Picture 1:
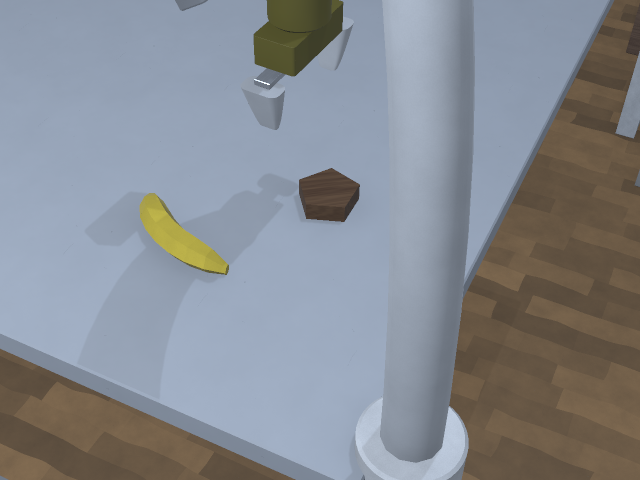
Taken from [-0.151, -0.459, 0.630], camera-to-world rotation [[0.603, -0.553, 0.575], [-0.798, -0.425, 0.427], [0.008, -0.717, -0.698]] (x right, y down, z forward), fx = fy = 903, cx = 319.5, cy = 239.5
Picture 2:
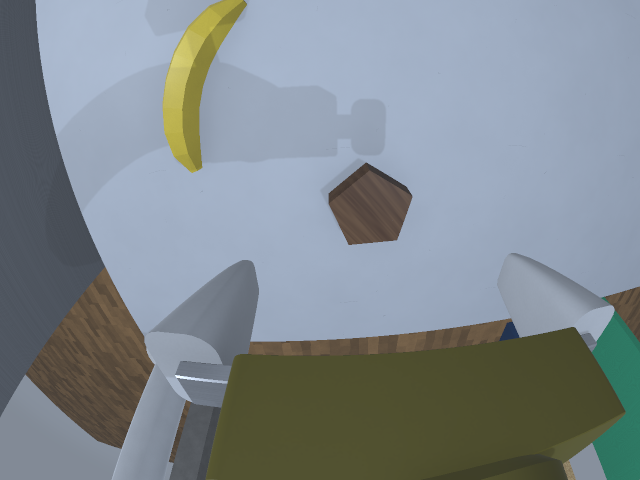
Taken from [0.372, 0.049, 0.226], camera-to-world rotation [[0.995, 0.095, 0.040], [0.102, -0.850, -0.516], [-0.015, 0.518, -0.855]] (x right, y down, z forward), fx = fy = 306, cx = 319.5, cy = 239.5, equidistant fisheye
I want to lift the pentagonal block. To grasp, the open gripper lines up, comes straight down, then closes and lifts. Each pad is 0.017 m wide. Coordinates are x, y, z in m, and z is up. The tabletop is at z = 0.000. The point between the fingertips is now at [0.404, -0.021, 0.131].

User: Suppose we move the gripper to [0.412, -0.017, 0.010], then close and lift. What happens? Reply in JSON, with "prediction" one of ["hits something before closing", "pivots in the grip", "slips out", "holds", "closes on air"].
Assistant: {"prediction": "slips out"}

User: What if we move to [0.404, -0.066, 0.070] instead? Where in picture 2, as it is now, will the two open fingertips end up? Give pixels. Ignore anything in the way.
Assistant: [275, 272] and [433, 268]

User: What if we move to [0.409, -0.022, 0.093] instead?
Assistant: [279, 233] and [474, 229]
